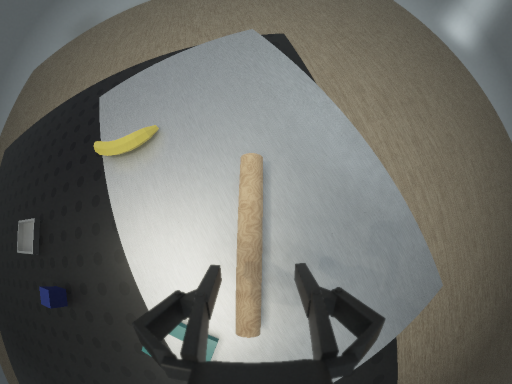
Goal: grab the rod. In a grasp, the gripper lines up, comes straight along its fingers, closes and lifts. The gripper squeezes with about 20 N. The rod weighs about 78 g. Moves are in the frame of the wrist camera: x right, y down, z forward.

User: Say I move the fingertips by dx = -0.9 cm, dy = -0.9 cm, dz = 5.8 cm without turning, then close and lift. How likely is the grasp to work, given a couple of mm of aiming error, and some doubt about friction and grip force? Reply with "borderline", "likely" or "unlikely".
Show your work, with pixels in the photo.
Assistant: Open fingertips: (221, 245) and (276, 244)
Their height above the table: 1.8 cm
Way in: clear.
The fingers overlap it by 1.5 cm from their tips.
Width at the pads: 2.7 cm
Once gripped, the pads press on it about 5° from head-on.
Weight: about 78 g
Center of mass: (249, 244)
The pads can hold that.
Answer: likely

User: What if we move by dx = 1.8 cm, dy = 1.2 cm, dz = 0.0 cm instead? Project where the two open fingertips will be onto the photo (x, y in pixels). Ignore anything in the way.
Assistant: (243, 286) and (314, 283)

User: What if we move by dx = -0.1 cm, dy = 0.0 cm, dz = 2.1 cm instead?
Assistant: (223, 264) and (289, 263)

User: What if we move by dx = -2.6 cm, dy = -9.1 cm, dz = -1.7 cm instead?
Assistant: (180, 159) and (264, 156)

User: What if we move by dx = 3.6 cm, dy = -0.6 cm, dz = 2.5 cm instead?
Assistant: (263, 257) and (326, 254)
